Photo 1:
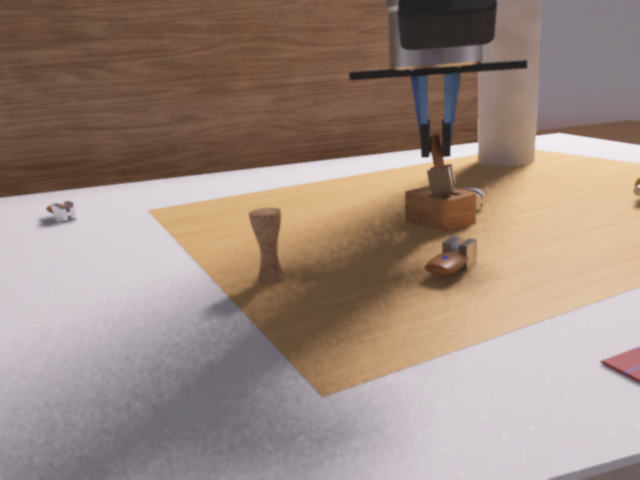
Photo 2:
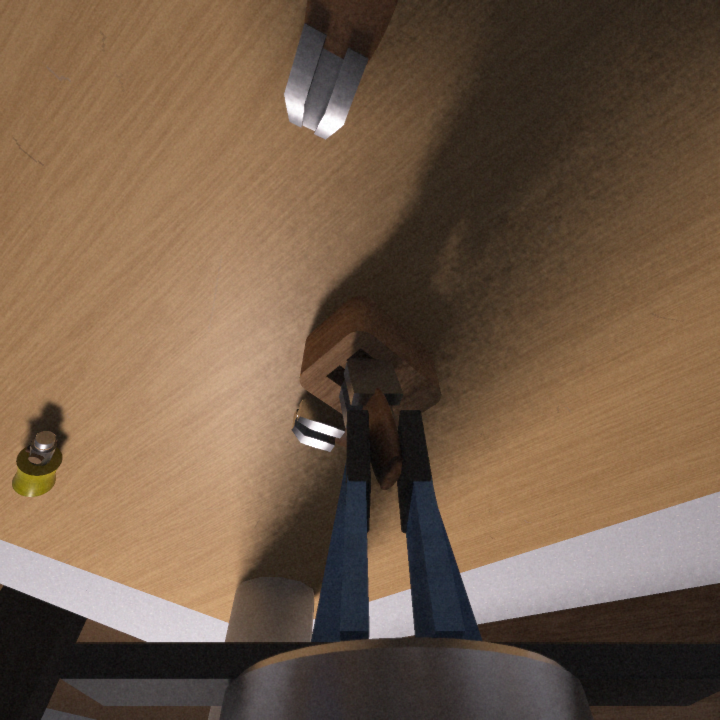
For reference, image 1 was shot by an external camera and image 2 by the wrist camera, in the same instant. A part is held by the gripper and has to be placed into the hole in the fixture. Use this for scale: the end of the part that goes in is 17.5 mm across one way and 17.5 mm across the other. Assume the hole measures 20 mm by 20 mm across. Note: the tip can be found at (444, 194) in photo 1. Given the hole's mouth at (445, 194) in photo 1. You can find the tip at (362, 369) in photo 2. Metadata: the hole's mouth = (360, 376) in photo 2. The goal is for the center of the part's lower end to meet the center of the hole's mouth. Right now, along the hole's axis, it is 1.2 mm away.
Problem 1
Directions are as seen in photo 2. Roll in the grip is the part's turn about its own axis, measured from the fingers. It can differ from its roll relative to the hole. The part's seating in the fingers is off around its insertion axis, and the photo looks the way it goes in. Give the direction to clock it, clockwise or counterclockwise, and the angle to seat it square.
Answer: counterclockwise, 10.6°
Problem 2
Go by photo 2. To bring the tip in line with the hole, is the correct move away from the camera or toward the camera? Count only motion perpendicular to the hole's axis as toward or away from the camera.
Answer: away
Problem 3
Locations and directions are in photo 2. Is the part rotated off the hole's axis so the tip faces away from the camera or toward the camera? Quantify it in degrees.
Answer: toward, 0.9 degrees
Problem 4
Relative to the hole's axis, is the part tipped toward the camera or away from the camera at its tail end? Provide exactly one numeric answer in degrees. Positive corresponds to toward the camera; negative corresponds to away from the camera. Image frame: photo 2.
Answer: -0.9
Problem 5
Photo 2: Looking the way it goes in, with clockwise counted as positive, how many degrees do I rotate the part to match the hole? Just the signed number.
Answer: +33.9
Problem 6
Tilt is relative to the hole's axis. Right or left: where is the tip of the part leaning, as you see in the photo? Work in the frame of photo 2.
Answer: left
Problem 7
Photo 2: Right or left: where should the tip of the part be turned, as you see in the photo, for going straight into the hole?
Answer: right
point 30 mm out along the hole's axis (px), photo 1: (445, 158)
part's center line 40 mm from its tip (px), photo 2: (384, 451)
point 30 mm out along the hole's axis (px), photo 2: (361, 433)
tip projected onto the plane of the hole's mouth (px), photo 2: (361, 367)
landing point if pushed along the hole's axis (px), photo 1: (444, 195)
